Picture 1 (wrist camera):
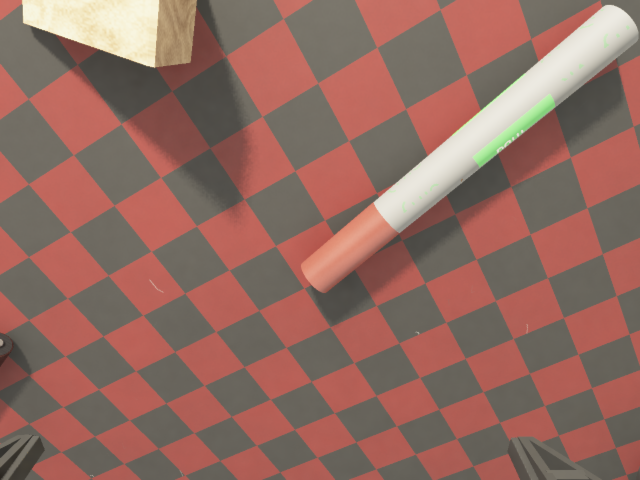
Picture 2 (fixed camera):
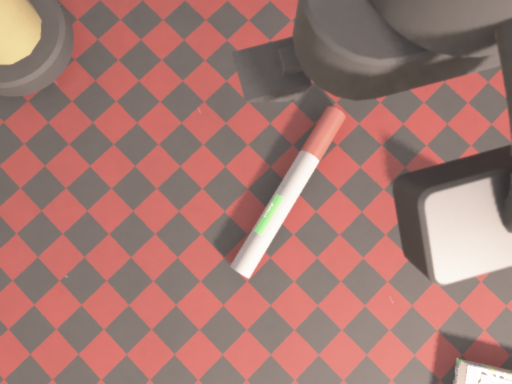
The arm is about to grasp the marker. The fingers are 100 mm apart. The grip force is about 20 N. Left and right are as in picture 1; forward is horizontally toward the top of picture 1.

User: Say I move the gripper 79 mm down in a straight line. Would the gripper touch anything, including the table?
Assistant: No
